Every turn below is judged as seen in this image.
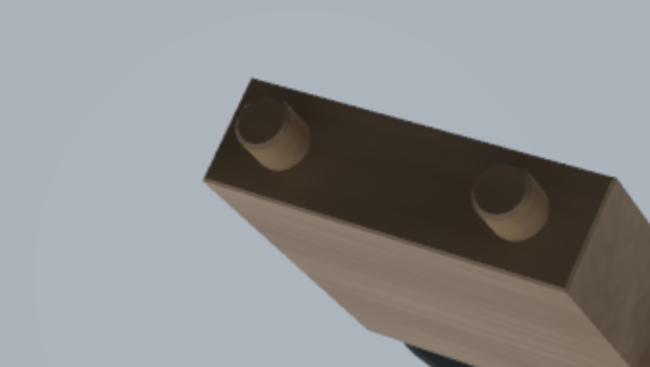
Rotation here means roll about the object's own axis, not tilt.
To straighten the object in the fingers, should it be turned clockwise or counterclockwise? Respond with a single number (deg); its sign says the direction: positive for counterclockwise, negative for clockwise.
-17
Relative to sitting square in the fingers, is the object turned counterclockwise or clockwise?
counterclockwise
